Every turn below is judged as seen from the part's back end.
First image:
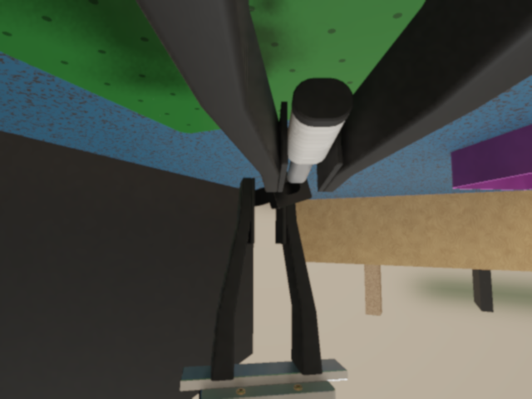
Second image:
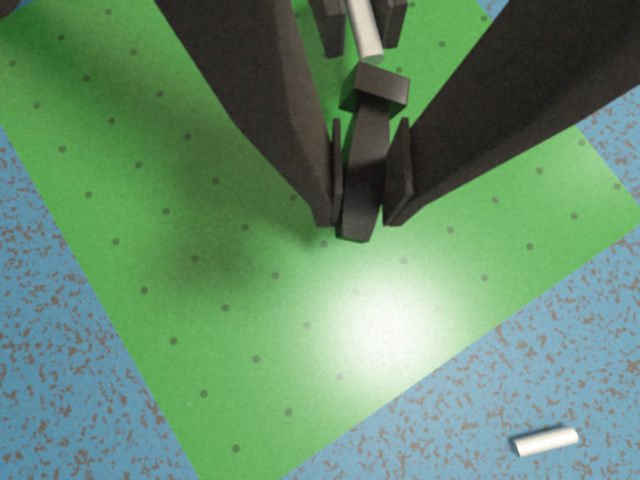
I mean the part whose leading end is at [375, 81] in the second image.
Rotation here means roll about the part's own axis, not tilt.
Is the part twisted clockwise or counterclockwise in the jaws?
Clockwise

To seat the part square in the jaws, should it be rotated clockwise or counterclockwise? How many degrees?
Counterclockwise, 18°

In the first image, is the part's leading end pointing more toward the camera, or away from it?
Toward
